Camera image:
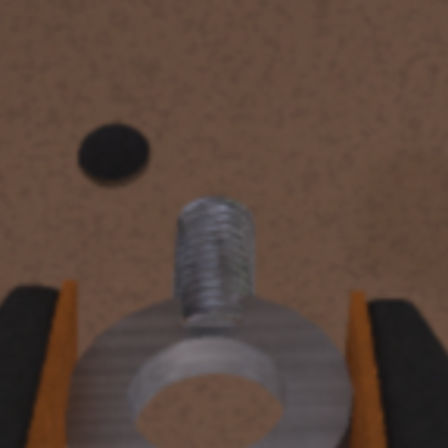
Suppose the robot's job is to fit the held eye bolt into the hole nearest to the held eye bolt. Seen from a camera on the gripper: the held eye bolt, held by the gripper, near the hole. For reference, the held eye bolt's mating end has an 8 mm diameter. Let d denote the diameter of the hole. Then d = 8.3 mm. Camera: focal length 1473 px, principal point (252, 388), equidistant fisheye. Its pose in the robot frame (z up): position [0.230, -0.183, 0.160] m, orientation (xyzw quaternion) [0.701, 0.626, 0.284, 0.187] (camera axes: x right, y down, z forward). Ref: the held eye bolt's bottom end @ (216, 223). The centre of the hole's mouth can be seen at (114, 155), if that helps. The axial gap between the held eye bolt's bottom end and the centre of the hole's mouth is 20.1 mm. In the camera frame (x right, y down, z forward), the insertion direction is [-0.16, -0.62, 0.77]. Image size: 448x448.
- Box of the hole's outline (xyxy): [77, 123, 151, 187]
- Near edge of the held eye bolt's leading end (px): (209, 194)
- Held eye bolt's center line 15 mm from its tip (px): (211, 331)
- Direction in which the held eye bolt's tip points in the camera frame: [0.01, -0.75, 0.66]
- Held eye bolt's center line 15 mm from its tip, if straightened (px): (239, 310)
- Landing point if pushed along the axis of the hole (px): (190, 128)
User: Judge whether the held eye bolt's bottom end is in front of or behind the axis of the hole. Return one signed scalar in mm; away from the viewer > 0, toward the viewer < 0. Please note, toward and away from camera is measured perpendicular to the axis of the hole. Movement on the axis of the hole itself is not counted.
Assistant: -1
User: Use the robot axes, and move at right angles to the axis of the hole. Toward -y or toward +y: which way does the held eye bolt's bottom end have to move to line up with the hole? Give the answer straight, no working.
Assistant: -y
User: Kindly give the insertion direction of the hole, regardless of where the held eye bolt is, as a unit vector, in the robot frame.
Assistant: [0.00, 0.00, -1.00]
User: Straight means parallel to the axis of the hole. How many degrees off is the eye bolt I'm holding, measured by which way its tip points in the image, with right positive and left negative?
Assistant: 11°
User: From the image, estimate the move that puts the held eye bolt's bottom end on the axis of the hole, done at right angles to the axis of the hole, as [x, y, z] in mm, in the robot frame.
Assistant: [2.2, -8.7, 0.0]
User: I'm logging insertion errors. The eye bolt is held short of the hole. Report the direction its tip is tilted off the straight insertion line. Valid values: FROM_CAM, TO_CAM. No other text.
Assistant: TO_CAM
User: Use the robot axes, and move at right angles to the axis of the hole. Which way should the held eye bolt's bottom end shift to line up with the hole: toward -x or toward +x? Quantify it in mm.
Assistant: +x, 2 mm
